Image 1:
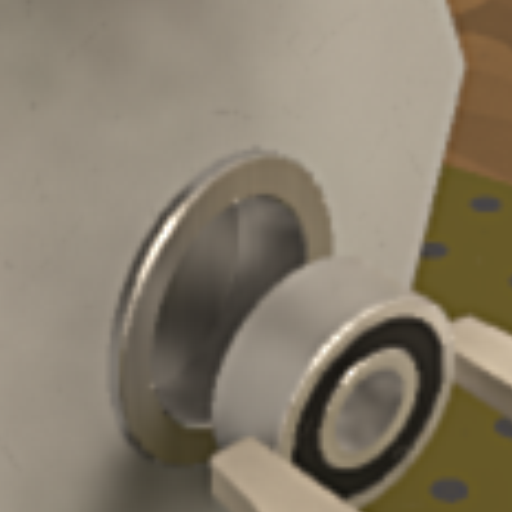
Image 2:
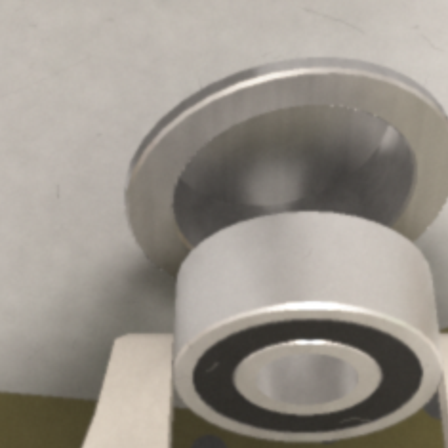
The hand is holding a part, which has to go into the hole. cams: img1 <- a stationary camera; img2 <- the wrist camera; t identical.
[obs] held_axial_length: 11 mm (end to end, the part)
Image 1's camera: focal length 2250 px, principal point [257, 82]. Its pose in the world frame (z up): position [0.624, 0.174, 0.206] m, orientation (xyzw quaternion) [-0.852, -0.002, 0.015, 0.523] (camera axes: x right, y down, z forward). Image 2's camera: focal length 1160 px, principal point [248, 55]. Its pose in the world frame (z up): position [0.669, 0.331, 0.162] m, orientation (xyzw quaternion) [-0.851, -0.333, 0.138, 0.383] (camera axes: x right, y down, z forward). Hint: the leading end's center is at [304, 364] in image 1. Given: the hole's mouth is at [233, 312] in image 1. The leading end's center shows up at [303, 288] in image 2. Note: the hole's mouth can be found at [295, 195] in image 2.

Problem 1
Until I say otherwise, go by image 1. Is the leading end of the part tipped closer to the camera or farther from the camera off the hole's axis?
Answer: Farther
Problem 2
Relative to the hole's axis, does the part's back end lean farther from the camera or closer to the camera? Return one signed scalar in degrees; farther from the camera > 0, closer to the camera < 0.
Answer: -5
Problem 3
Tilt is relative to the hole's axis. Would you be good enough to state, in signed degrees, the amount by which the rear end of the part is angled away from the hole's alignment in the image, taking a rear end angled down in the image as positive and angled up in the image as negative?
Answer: +9°
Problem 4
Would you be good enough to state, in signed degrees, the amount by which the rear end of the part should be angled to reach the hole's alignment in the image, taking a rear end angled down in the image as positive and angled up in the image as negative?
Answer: -9°
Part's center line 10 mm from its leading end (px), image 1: [362, 405]
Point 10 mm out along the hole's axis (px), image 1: [298, 340]
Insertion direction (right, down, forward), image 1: [-0.77, -0.27, 0.58]
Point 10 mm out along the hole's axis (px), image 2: [312, 262]
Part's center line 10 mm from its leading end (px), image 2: [306, 369]
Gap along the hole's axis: 11.9 mm
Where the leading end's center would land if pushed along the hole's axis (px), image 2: [284, 207]
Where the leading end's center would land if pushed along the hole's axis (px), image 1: [227, 330]
